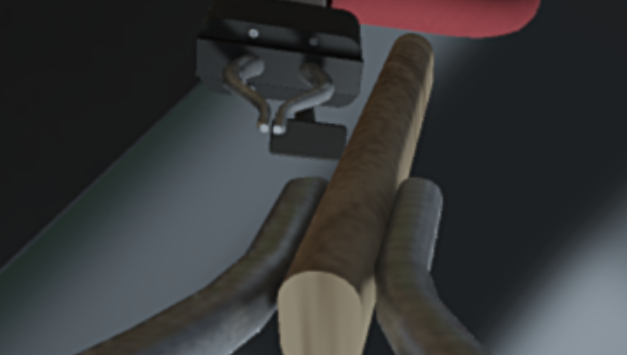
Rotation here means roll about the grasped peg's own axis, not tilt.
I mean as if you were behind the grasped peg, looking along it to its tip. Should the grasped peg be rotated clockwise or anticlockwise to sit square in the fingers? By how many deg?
Anticlockwise, 5 deg

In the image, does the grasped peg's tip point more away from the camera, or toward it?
Away
